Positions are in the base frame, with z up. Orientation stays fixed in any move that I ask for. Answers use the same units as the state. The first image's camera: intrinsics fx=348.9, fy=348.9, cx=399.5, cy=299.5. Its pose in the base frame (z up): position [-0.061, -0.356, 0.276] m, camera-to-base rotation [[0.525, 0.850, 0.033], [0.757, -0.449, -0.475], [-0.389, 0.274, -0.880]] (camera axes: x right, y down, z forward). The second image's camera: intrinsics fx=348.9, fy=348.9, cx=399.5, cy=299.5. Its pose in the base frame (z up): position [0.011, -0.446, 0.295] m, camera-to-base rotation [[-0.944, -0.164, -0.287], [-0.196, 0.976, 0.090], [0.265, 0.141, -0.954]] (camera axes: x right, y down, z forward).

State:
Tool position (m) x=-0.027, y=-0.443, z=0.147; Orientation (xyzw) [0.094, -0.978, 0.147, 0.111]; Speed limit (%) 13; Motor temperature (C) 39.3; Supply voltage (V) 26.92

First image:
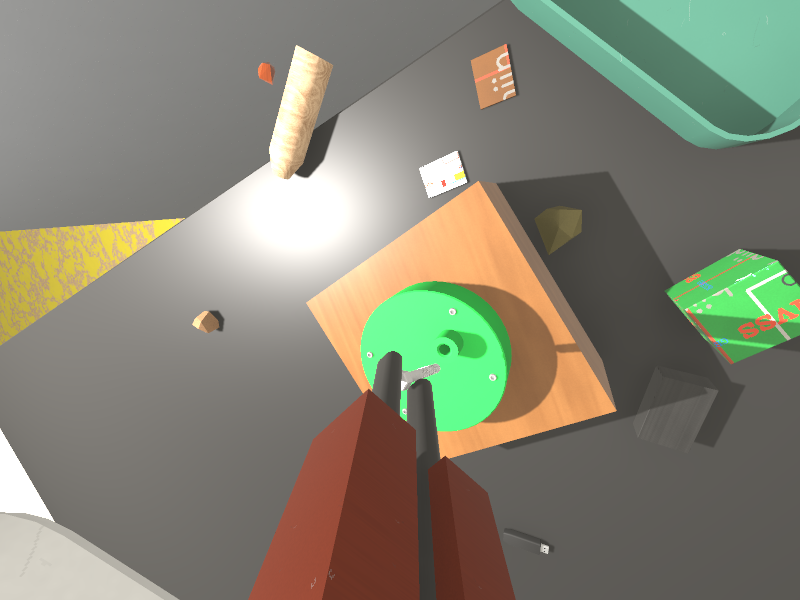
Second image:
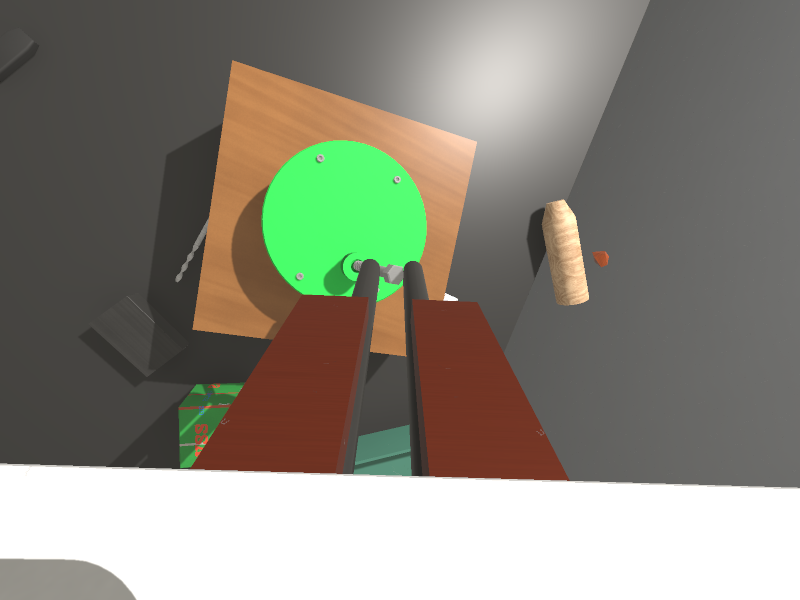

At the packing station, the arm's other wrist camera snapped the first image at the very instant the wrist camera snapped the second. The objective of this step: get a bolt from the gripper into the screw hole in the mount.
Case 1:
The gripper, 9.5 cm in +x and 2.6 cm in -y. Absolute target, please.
x=0.068, y=-0.469, z=0.147
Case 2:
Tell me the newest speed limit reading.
13%
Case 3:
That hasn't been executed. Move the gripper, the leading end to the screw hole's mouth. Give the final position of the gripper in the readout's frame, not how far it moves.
x=-0.030, y=-0.442, z=0.131
